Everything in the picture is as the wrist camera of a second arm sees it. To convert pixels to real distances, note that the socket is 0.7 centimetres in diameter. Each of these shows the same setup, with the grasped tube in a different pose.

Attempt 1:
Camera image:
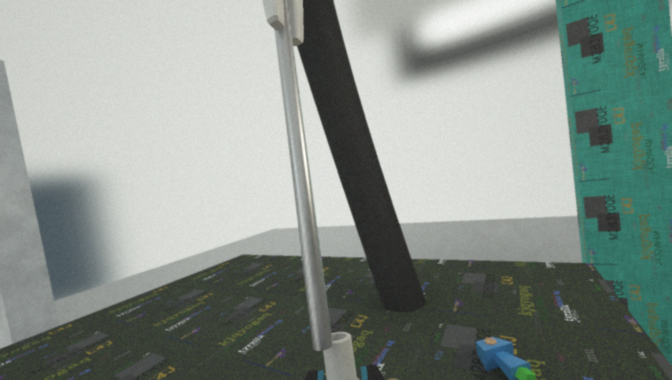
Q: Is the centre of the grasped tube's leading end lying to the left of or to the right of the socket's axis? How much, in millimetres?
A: Left, 4.6 mm
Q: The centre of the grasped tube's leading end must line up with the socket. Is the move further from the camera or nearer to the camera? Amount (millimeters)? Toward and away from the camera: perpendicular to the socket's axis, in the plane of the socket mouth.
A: Further, 7.3 mm
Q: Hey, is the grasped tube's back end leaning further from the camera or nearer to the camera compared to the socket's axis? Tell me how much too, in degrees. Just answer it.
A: 0°
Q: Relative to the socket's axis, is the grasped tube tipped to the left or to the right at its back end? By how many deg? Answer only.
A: 0°
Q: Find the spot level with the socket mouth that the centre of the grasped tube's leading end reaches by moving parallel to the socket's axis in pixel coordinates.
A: (323, 347)

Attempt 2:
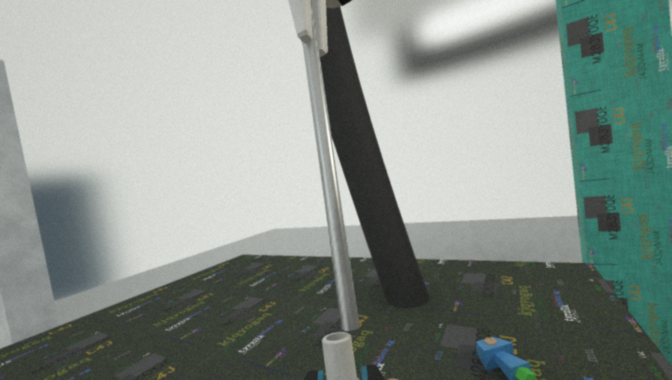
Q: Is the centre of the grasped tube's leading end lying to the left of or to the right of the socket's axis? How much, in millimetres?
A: Right, 5.2 mm
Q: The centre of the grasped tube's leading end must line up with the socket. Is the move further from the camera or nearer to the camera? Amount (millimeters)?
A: Nearer, 2.4 mm
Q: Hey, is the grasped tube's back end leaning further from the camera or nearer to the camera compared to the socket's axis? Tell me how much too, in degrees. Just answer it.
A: 0°
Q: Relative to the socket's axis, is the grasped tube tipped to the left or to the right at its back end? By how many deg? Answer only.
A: 0°
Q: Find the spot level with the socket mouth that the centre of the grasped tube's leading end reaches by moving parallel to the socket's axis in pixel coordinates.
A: (351, 332)
